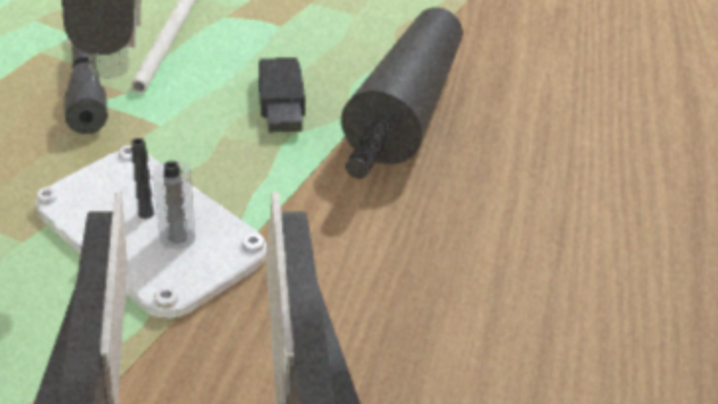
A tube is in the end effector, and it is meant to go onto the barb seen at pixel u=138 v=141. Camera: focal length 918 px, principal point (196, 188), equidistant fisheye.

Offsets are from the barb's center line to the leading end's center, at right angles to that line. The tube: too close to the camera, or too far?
Too far
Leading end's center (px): (110, 68)
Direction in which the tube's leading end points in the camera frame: [0.05, 0.78, 0.63]
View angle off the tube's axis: 59°
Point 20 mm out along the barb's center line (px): (131, 83)
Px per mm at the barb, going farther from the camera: 2.0
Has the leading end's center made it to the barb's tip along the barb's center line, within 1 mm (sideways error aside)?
No
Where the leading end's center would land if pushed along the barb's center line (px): (118, 139)
